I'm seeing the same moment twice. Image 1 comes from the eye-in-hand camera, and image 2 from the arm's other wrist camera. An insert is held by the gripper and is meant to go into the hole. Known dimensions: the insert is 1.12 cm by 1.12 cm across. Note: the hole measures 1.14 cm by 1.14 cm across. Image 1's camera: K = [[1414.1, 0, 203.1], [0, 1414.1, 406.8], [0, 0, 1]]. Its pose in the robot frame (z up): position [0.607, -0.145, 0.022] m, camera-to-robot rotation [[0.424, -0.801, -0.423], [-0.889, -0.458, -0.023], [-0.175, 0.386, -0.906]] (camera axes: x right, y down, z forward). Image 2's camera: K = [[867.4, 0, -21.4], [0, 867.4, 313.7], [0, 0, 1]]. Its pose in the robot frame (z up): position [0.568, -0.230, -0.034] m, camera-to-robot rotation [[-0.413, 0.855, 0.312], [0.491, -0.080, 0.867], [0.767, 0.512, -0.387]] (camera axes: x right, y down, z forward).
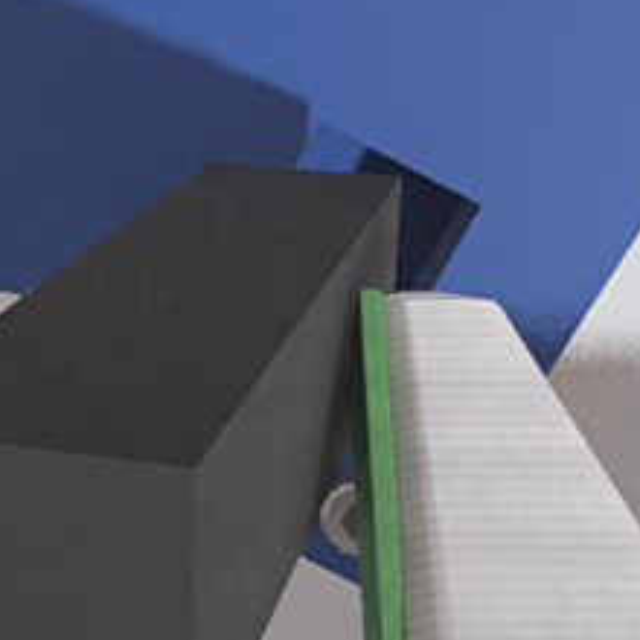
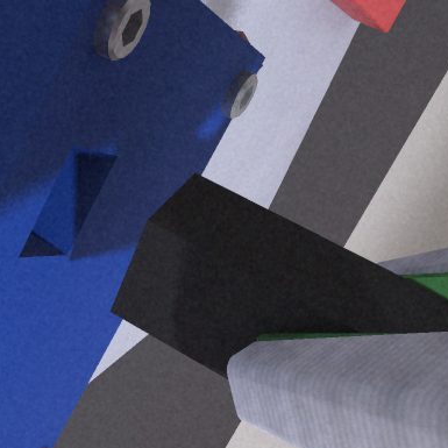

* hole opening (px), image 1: x=357, y=241
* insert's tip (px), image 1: x=300, y=264
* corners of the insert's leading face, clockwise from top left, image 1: x=209, y=162, x=402, y=176, x=389, y=364, x=206, y=345
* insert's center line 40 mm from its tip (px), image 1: x=53, y=570
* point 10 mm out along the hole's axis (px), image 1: x=344, y=290
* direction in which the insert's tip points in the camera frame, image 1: [0.26, -0.34, 0.90]
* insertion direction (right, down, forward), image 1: [0.18, -0.39, 0.91]
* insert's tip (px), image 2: x=152, y=242
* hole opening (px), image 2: x=69, y=204
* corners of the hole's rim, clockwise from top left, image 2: x=72, y=146, x=117, y=156, x=67, y=255, x=18, y=257
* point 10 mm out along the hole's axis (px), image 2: x=156, y=254
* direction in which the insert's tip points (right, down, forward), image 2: [-0.81, -0.50, 0.30]
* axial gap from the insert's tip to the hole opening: 8.3 mm
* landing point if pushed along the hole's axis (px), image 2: x=82, y=202
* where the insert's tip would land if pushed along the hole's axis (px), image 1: x=314, y=225
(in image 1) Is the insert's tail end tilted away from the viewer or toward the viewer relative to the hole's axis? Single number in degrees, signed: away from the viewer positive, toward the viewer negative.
-1
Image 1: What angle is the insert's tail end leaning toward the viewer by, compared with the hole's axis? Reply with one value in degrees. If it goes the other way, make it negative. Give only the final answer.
1
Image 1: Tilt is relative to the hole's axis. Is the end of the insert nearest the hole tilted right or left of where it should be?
right
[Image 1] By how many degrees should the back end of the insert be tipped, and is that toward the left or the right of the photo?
6°, toward the right.
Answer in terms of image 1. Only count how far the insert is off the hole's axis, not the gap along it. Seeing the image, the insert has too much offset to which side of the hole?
The left
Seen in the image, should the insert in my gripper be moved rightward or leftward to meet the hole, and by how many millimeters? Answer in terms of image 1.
Rightward, 2.9 mm
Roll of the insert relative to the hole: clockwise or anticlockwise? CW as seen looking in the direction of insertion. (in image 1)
anticlockwise
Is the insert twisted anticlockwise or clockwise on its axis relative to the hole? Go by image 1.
anticlockwise
